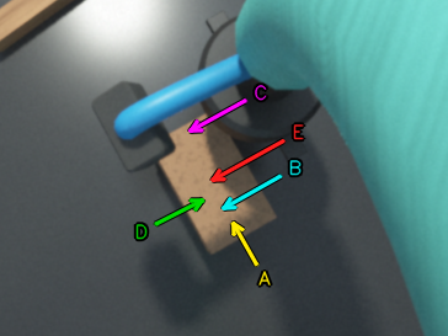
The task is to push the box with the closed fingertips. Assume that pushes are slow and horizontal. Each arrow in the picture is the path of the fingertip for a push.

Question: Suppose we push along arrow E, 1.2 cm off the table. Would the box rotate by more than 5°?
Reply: No

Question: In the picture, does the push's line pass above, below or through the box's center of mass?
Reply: Through it

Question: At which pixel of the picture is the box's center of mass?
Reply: (210, 182)

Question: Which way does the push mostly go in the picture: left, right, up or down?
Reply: left

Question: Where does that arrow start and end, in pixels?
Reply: From (283, 141) to (213, 179)
